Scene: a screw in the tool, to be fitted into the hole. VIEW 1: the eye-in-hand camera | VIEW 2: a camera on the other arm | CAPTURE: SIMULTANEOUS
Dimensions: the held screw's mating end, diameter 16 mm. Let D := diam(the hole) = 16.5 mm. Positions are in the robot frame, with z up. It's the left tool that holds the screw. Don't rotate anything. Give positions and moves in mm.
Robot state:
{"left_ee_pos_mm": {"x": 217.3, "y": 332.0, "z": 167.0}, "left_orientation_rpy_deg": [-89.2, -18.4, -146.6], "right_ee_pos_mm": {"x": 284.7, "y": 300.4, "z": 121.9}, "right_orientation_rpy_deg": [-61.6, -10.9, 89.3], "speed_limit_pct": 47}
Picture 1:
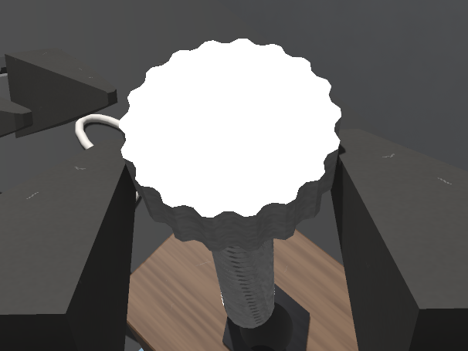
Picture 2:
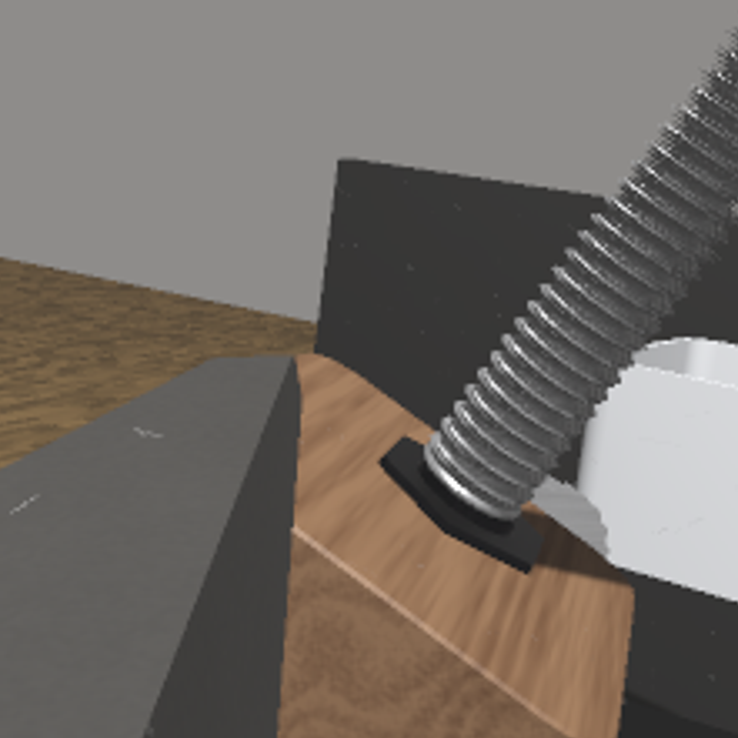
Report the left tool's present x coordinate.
217.3
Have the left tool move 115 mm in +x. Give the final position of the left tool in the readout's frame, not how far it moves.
{"x": 332.3, "y": 332.0, "z": 167.0}
